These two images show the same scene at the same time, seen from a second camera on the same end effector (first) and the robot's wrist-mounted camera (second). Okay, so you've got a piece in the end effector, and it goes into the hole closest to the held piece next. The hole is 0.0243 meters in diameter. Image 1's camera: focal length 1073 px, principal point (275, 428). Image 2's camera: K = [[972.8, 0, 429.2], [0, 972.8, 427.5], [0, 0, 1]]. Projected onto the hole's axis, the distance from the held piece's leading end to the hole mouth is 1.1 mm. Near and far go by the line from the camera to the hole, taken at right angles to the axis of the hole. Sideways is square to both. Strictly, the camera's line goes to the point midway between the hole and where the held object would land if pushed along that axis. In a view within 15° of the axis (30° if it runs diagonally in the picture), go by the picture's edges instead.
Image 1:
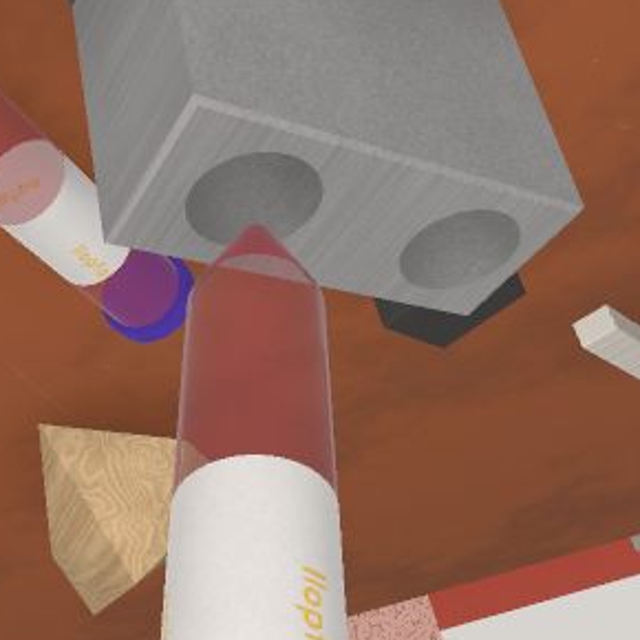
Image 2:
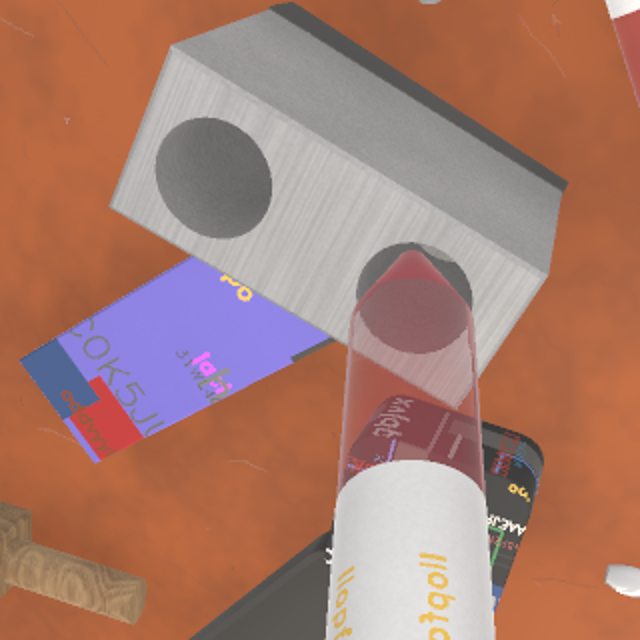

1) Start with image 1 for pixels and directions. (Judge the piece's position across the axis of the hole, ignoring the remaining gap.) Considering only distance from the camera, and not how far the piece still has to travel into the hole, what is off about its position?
It is too far from the camera
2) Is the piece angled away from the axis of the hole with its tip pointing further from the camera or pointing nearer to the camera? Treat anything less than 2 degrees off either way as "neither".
Further
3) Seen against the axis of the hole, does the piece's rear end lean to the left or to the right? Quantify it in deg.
7 degrees left
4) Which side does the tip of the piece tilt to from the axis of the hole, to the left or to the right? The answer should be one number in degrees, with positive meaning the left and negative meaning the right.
-7
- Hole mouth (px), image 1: (254, 202)
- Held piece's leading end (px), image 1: (256, 237)
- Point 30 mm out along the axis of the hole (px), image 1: (286, 345)
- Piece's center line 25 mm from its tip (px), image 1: (256, 327)
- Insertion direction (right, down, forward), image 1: [-0.18, -0.86, 0.47]
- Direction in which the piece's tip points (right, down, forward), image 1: [-0.01, -0.71, 0.70]
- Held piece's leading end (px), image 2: (412, 262)
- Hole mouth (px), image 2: (414, 299)
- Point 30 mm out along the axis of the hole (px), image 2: (384, 361)
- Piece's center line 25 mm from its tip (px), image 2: (412, 343)
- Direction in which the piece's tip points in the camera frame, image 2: [-0.01, -0.71, 0.70]
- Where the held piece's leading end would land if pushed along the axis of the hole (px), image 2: (413, 260)
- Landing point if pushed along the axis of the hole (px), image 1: (255, 233)
